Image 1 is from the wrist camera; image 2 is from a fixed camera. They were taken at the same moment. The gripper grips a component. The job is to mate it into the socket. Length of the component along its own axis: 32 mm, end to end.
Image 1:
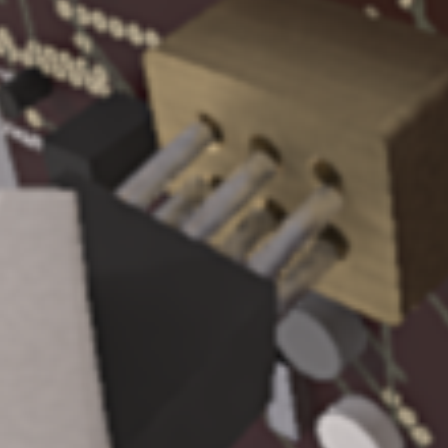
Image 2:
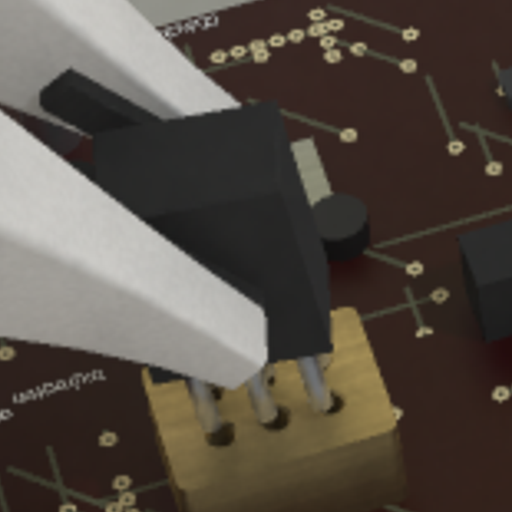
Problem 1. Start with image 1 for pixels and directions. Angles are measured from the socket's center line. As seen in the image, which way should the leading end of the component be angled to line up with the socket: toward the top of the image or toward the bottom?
bottom
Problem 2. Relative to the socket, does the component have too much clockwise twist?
Yes.
